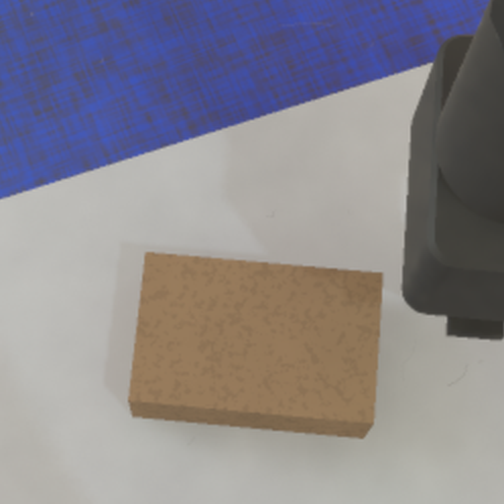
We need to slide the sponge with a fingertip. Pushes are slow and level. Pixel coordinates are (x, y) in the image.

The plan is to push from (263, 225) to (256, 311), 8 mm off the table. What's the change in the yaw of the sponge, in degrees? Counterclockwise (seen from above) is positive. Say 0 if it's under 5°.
0
